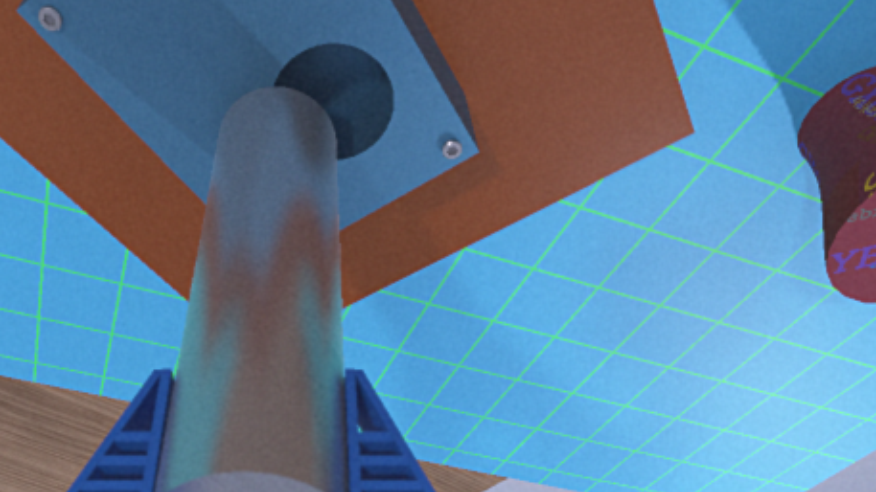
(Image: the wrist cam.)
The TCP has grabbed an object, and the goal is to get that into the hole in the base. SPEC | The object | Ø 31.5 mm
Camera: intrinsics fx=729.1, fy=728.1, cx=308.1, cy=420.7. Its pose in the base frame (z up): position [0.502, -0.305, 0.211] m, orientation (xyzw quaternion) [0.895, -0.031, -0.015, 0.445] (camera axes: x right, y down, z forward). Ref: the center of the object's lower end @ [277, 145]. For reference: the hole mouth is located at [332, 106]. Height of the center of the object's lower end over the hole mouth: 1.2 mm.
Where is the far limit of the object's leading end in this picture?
[278, 197]
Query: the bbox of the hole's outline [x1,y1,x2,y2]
[270, 43, 393, 160]
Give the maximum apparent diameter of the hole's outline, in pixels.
124 px
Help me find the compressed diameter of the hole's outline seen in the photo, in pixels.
116 px
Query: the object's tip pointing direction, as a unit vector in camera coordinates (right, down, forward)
[0.01, -0.76, 0.66]
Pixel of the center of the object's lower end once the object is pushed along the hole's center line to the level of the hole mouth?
[277, 142]
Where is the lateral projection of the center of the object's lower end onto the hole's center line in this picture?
[332, 108]
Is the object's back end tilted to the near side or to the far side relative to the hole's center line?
Near side
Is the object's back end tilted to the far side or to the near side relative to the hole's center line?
Near side
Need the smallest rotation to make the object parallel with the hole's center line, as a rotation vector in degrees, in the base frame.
[4, 0, 0]
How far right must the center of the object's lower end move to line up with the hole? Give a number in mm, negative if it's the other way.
14.3
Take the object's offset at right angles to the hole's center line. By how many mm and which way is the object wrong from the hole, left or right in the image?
14.3 mm left
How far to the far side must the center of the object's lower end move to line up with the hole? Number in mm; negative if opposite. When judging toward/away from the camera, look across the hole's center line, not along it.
-10.6
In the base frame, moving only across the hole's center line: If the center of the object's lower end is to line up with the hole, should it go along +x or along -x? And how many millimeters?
+x, 15.1 mm
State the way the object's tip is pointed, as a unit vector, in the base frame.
[0.00, -0.07, -1.00]
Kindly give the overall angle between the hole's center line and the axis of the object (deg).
4°
